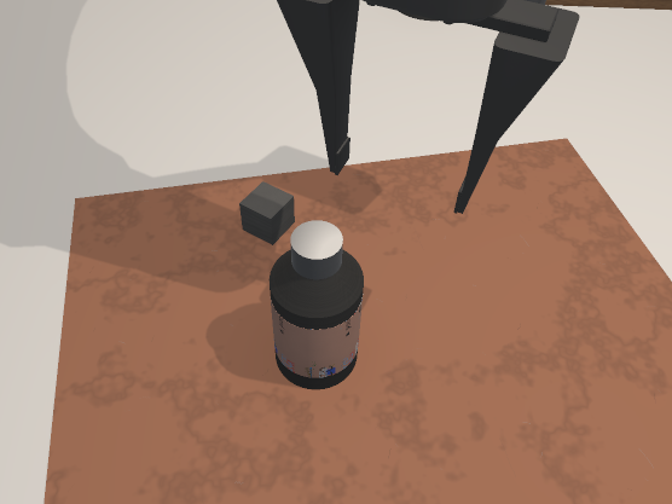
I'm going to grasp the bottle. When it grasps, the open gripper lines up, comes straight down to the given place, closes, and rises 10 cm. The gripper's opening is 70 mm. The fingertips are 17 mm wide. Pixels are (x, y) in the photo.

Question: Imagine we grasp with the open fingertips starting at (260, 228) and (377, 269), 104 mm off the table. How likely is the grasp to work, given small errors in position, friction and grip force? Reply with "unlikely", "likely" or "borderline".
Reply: likely
